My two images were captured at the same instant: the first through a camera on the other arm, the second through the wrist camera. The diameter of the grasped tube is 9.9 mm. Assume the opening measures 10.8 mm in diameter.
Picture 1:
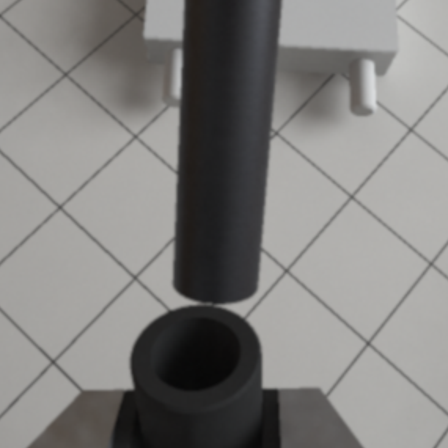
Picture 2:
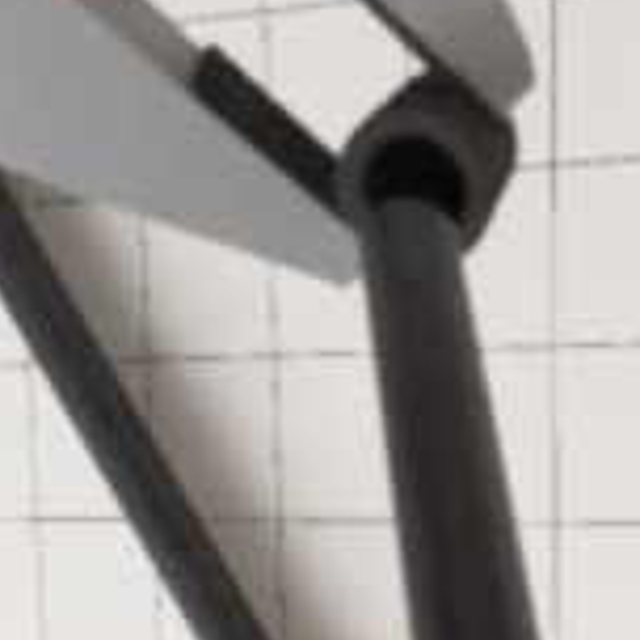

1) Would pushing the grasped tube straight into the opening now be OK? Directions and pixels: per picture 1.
No. Swing the grasped tube's rear end 7° to the left and 19° toward the viewer, pivoting on its tip. Shift the grasped tube 3 mm to the left and 3 mm toward the viewer. Then guide it straight in.
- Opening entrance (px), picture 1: [196, 352]
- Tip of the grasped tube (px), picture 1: [215, 283]
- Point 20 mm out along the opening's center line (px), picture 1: [183, 225]
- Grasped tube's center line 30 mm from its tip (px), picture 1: [232, 15]
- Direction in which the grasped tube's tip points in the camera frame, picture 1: [-0.08, 0.95, 0.29]
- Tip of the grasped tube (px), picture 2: [409, 247]
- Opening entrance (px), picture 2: [415, 190]
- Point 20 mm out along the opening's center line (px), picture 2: [386, 229]
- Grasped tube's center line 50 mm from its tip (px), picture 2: [463, 567]
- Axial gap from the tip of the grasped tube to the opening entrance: 9 mm
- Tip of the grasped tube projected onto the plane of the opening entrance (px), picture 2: [420, 230]
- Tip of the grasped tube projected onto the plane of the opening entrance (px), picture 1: [218, 333]
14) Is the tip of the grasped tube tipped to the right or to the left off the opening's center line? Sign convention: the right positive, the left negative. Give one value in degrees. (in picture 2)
-10
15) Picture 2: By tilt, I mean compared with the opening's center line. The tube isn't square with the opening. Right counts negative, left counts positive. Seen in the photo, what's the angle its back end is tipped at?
-10°
